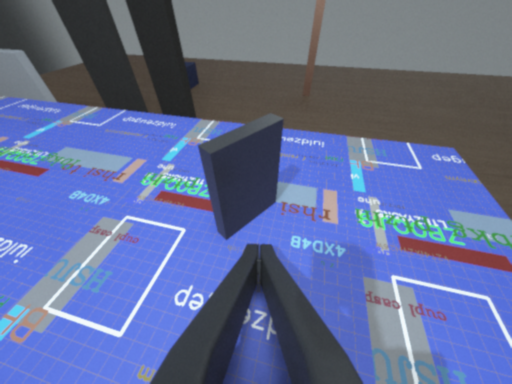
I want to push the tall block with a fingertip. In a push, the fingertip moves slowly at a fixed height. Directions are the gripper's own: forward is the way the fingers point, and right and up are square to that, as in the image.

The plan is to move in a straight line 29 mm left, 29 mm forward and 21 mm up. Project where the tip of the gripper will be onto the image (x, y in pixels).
(224, 217)

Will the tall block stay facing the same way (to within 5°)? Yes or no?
No

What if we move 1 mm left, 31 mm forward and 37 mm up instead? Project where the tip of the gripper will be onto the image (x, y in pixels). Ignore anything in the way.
(258, 198)

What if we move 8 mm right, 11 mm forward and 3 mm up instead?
(269, 247)
